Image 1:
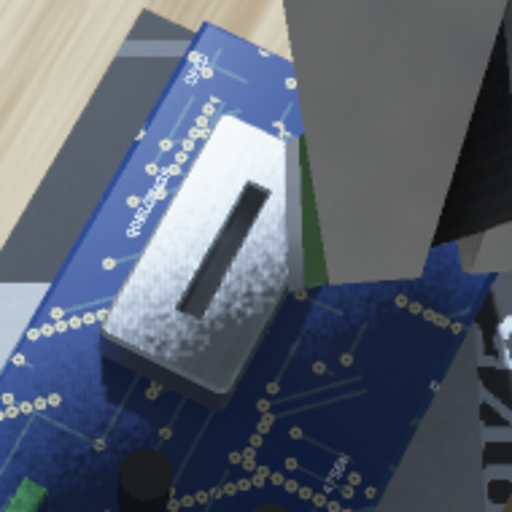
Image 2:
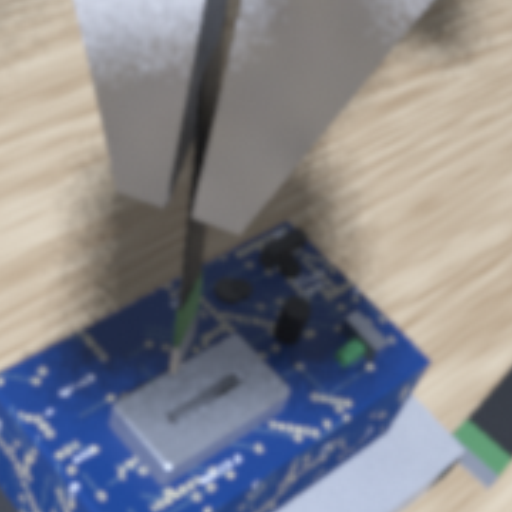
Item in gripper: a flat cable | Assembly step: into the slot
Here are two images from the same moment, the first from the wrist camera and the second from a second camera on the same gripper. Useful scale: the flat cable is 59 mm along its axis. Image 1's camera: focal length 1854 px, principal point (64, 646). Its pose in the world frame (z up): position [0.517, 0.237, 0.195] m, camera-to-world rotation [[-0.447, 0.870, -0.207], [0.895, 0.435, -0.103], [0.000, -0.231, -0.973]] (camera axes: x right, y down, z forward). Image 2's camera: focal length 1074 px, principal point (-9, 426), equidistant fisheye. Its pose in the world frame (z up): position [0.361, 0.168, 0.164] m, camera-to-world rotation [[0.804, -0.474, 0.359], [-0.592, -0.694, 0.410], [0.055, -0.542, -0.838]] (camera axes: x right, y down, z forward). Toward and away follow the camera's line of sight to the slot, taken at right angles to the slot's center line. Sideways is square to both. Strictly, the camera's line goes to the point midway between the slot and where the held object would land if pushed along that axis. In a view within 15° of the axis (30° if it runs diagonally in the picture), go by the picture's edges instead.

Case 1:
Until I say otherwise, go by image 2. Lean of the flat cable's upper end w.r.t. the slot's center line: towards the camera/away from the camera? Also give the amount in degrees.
19° away

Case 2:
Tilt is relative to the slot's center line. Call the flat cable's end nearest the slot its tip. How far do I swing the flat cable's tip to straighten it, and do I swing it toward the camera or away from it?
19°, away from the camera

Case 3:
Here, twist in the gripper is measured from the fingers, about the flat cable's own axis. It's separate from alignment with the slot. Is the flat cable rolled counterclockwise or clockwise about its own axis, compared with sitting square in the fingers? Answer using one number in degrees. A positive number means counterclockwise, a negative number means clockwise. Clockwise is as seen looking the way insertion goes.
-2

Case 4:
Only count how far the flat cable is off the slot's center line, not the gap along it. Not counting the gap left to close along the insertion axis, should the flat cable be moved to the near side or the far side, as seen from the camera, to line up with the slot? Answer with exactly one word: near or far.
near

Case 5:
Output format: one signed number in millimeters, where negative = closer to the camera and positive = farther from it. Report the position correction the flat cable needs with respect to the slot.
-1

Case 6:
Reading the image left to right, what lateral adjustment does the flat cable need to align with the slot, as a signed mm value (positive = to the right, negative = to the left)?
+5 mm

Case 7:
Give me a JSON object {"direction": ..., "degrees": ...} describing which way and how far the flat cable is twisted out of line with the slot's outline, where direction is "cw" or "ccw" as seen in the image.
{"direction": "ccw", "degrees": 33}

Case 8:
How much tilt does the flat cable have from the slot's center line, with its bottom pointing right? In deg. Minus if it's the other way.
11
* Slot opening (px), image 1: (224, 249)
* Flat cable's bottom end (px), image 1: (290, 218)
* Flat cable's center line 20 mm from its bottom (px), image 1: (375, 180)
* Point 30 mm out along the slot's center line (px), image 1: (257, 75)
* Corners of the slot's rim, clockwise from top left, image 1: (248, 182), (268, 192), (199, 317), (178, 307)
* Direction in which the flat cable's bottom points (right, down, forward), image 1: [-0.21, -0.08, 0.97]
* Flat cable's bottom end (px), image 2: (183, 350)
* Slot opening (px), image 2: (204, 396)
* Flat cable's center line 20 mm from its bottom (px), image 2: (197, 223)
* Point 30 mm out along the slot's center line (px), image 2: (255, 261)
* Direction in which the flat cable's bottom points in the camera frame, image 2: [0.00, 0.81, 0.58]
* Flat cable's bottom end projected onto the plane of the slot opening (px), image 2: (174, 379)
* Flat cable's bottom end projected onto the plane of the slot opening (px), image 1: (281, 254)

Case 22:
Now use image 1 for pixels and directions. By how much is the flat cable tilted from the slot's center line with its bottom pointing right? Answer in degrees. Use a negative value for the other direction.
-16

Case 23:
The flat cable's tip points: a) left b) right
a
